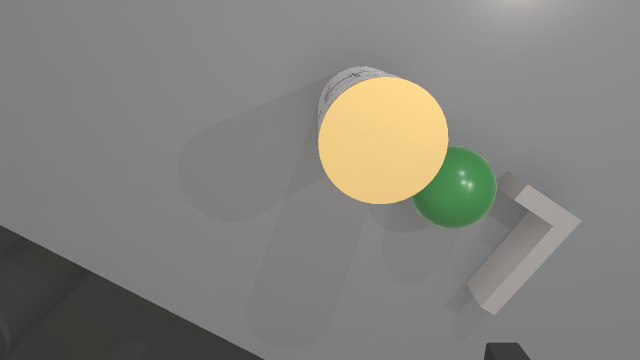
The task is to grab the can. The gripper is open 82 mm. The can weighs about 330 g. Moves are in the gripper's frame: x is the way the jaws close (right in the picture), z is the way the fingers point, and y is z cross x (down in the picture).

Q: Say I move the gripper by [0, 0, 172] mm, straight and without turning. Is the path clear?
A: No

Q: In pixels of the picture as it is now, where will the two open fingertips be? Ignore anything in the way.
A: [254, 165] and [380, 165]

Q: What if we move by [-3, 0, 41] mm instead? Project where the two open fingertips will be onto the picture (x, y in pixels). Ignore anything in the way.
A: [187, 271] and [427, 271]

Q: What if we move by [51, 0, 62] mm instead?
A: [342, 242] and [550, 242]

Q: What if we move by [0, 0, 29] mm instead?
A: [187, 290] and [447, 290]

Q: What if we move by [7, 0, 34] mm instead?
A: [212, 282] and [464, 282]
